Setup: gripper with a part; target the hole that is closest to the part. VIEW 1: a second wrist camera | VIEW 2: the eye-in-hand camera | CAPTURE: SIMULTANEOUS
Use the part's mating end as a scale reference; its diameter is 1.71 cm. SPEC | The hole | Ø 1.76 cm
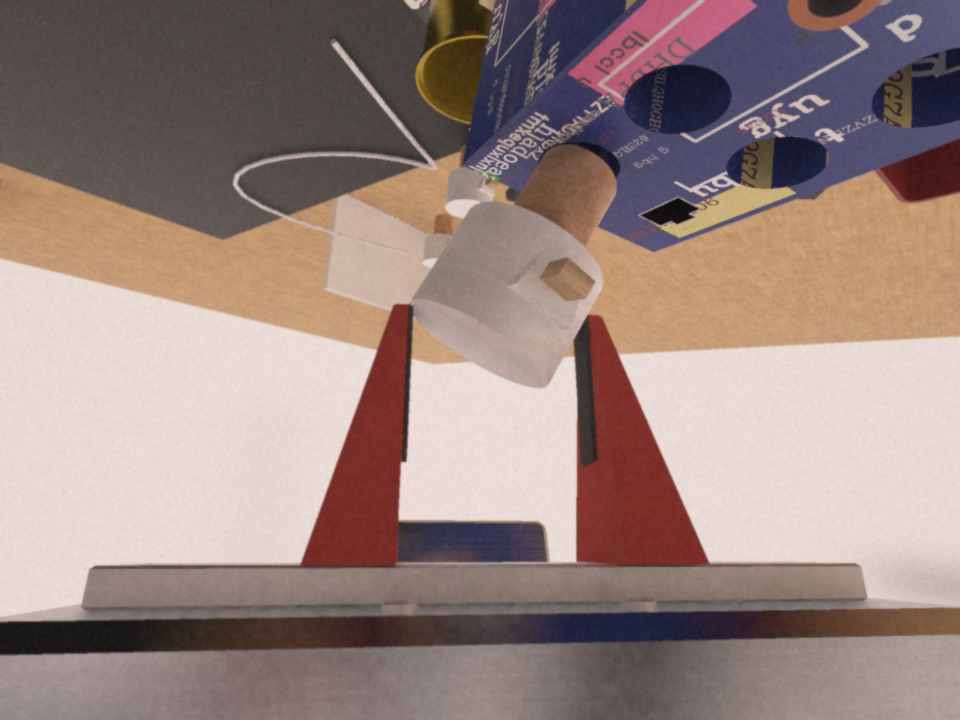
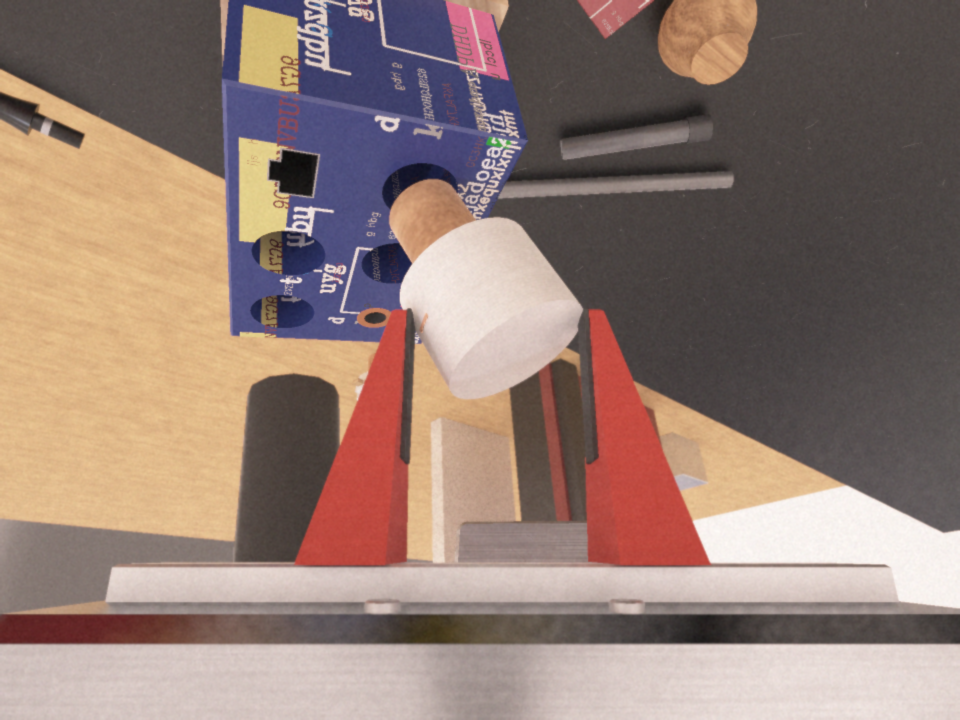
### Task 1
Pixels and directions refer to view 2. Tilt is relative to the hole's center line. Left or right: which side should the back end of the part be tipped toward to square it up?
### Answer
Left
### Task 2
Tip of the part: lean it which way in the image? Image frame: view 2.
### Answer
Right
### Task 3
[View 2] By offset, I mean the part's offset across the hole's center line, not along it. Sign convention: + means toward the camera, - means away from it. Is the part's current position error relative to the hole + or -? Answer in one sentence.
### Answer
The error is -.
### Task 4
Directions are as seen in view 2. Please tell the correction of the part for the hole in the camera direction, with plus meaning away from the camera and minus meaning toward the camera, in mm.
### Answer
-2 mm
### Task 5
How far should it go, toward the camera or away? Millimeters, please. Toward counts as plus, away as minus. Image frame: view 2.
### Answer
+2 mm
